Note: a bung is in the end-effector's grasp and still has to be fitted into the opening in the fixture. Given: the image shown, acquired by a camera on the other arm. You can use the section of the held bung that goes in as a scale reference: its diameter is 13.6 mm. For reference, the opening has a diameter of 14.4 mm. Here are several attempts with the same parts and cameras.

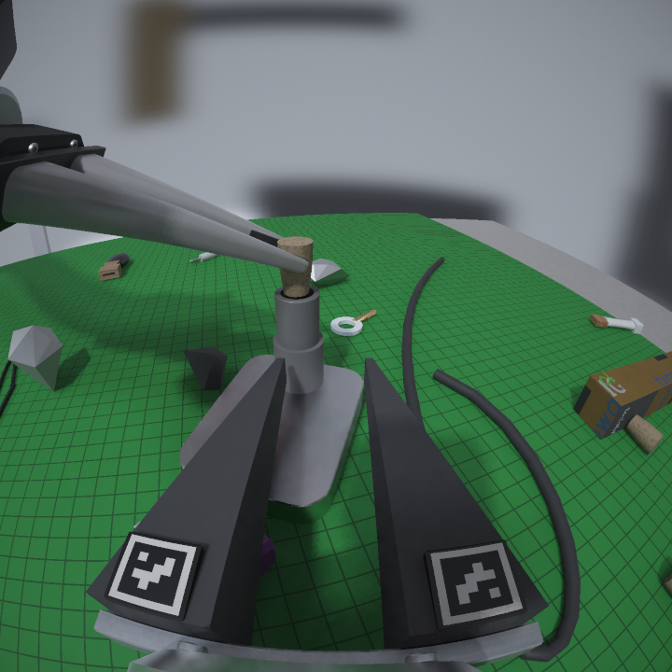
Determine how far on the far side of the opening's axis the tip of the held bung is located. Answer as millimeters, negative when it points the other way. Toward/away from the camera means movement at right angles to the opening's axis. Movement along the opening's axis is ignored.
0

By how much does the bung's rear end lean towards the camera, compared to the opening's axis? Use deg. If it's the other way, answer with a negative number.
0

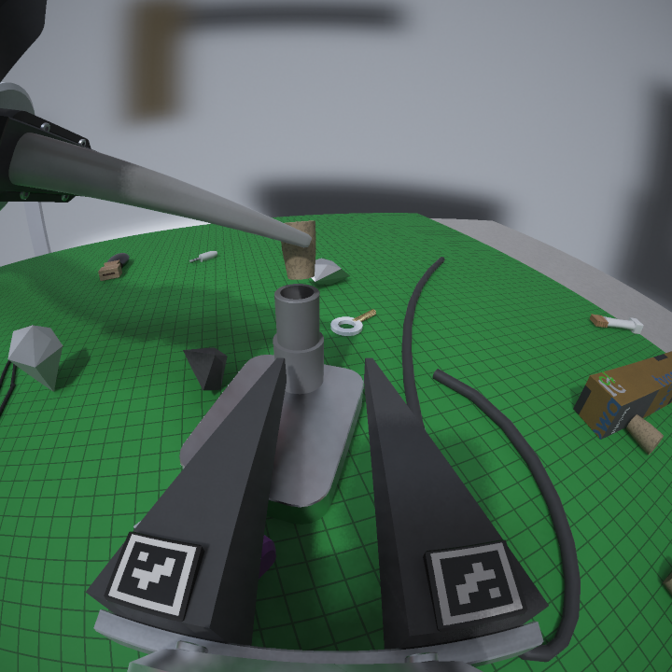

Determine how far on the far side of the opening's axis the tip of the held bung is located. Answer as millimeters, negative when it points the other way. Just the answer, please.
-4

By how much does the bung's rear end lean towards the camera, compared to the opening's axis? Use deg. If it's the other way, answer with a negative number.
-12

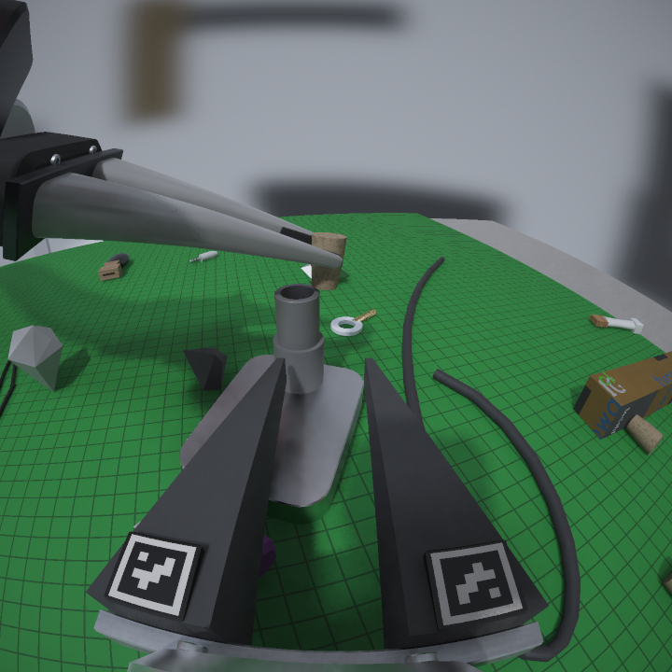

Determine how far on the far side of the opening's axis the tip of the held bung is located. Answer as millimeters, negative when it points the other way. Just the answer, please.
2

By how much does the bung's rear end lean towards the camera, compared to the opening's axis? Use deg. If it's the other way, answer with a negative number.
-6

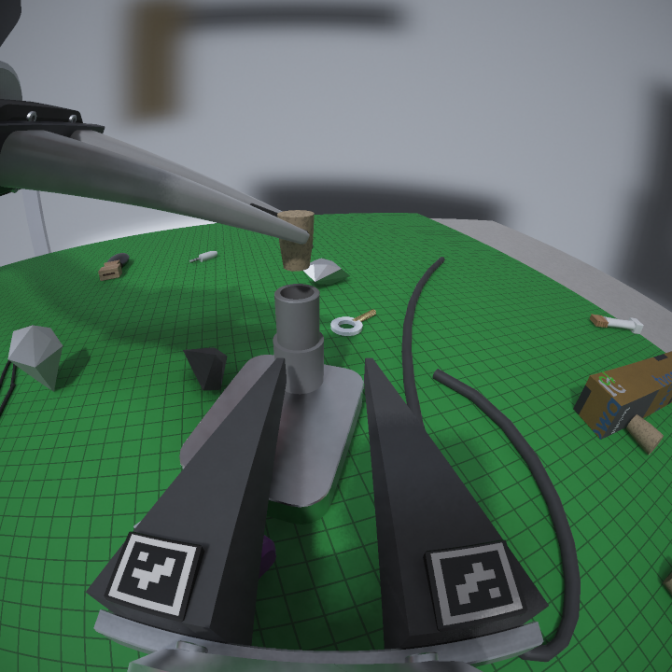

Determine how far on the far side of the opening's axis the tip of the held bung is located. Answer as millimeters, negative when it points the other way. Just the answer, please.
0

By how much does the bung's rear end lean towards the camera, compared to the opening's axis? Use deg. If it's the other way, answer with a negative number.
0

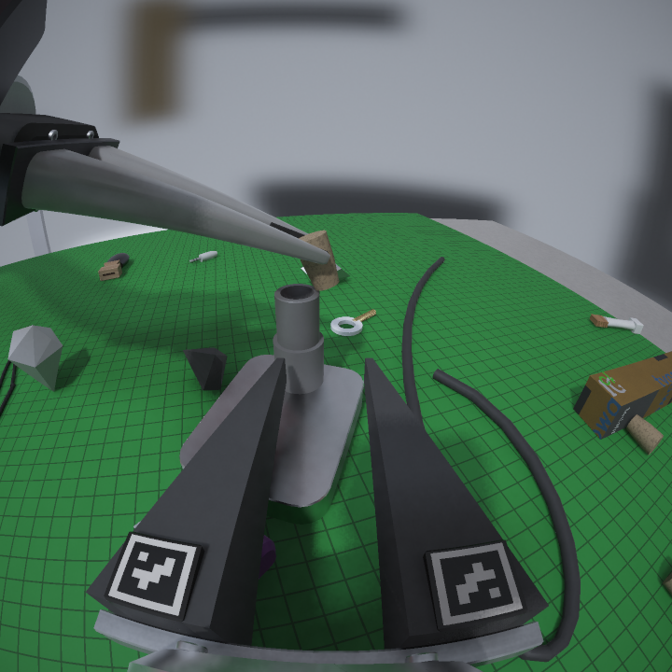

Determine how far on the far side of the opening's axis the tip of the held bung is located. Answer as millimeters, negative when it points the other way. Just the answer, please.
2

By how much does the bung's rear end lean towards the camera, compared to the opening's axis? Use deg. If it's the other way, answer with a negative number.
-4

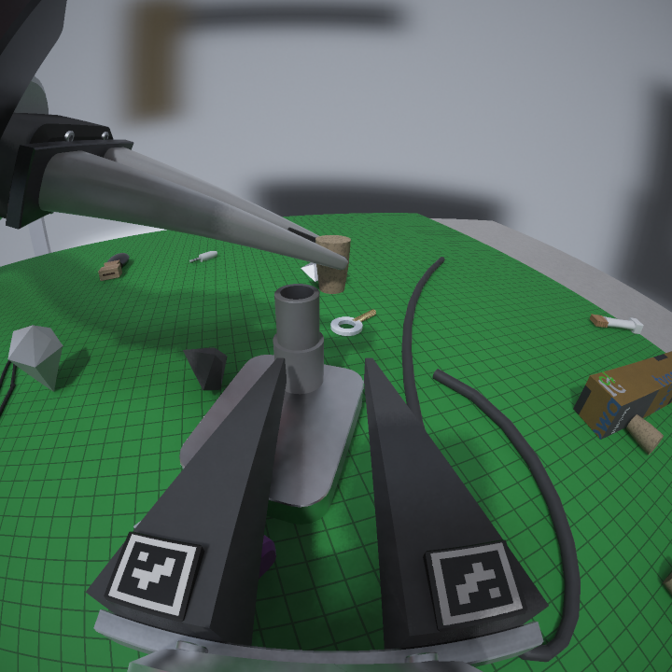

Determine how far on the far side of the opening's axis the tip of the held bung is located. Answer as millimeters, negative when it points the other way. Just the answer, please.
2

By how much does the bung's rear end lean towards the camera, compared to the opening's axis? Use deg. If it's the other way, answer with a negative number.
-2

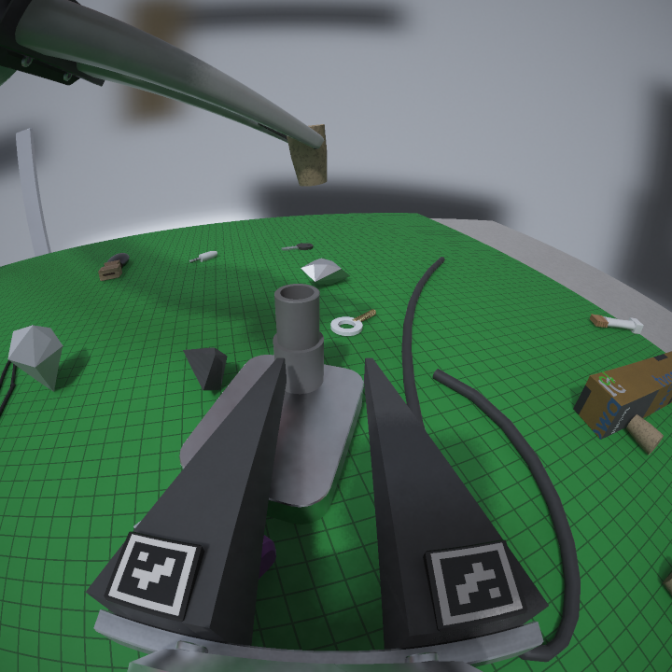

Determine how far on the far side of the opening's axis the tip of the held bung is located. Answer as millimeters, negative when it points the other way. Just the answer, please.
1

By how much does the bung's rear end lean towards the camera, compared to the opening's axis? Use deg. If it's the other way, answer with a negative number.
5

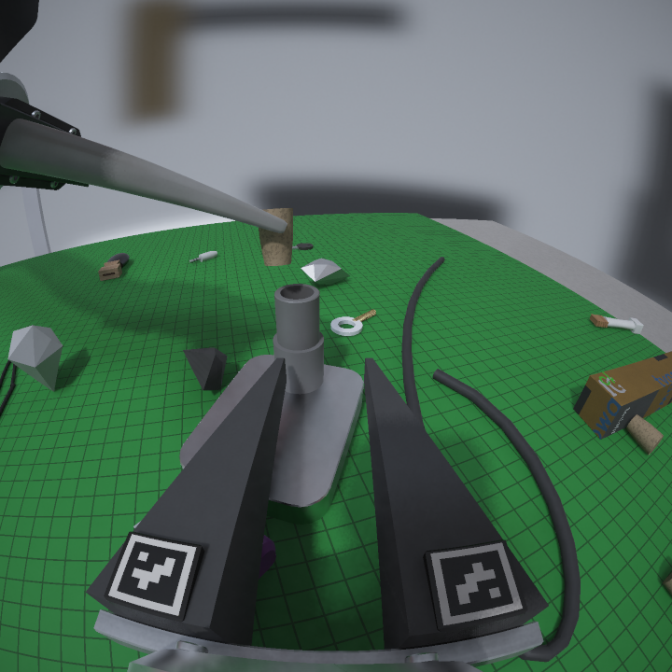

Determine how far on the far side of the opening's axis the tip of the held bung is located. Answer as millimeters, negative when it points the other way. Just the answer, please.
-1

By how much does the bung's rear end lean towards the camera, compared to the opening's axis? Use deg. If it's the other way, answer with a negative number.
-12
